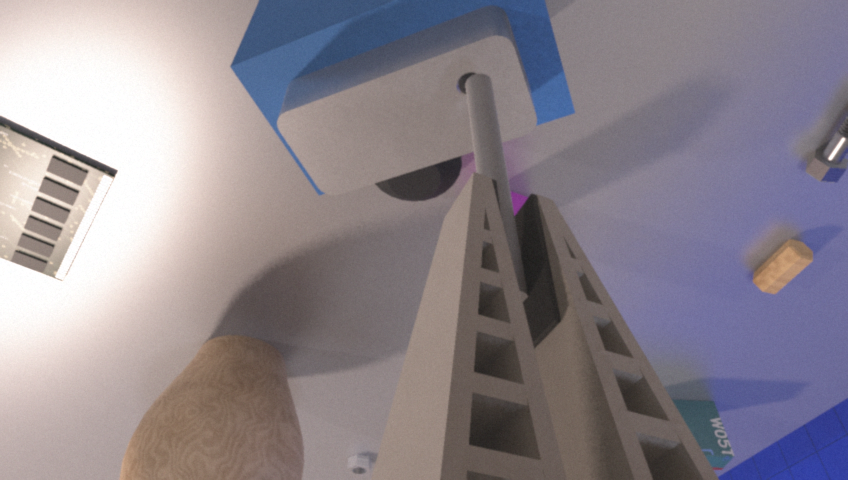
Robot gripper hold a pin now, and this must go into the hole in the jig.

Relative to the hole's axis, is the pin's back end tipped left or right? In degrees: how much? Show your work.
Leading end at [478, 84]
20 mm back along its center line: [488, 148]
If it were straight, that would be at [484, 136]
The difference has a component of 2.1 px right
At about 4.93 px/mm, that's 2.1 / 4.93 = 0.4 mm
Its back end leans asin(0.4 / 20) = 1° that way, so its leading end points left
Answer: right, 1°
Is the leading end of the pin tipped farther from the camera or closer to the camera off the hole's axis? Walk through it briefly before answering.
Leading end at [478, 84]
20 mm back along its center line: [488, 148]
If it were straight, that would be at [484, 136]
The difference has a component of 13.9 px farther from the camera
At about 3.99 px/mm, that's 13.9 / 3.99 = 3.5 mm
Its back end leans asin(3.5 / 20) = 10° that way, so its leading end points closer to the camera
Answer: closer
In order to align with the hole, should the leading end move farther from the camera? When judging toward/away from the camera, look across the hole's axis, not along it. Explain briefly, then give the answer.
Leading end at [478, 84], hole at [471, 85]
Gap along the axis ≈ 12.8 mm
Pushed straight in, it lands at [475, 55]
Its miss has a component of 28.2 px closer to the camera
Scale that way ≈ 3.67 px/mm
Offset = 28.2 / 3.67 = 7.7 mm
Answer: yes
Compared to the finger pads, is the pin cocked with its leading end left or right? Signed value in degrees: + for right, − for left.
-6
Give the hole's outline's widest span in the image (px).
26 px
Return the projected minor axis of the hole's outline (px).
22 px
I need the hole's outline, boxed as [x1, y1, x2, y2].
[458, 73, 483, 96]
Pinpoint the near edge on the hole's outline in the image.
[469, 73]
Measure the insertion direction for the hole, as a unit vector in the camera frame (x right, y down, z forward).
[0.00, -0.71, 0.71]
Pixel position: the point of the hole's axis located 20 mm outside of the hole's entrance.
[475, 131]
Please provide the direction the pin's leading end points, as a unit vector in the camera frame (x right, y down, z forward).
[-0.05, -0.81, 0.58]
